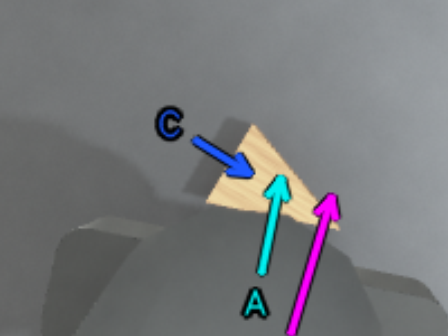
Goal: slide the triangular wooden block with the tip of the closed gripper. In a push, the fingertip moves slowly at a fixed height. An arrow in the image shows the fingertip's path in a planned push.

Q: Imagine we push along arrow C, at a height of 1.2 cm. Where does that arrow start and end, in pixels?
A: From (196, 140) to (249, 173)

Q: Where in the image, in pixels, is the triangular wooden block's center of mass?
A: (267, 183)

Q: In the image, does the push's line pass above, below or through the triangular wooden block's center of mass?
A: Through it

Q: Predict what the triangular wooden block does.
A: It slides along with almost no turn.
